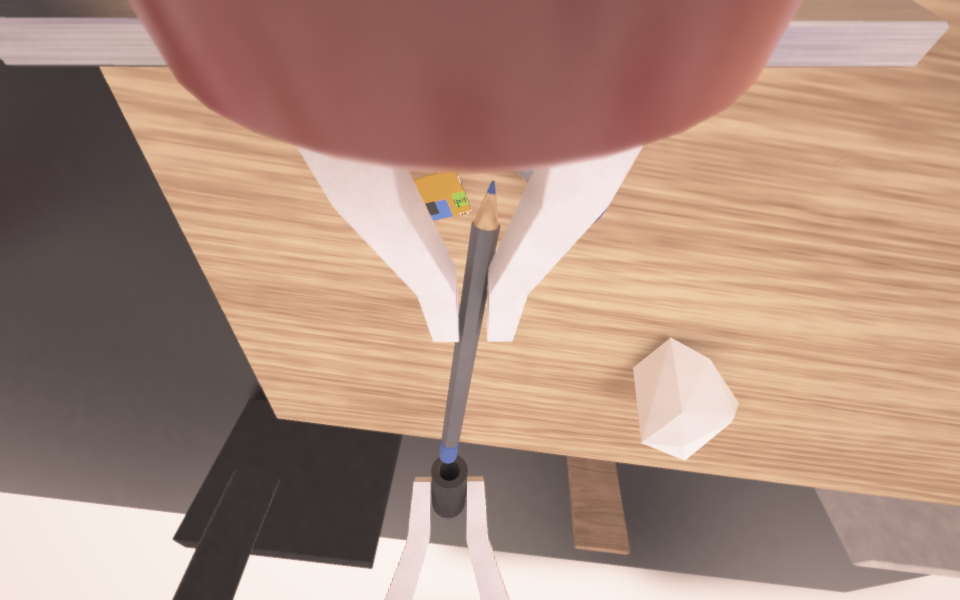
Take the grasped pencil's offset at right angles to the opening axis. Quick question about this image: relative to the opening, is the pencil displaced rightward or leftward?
It's displaced leftward.
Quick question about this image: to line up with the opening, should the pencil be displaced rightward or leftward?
It should be displaced rightward.
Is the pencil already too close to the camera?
Yes
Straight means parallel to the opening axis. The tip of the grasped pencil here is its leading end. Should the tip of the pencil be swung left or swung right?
It should be swung right.
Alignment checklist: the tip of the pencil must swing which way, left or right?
right
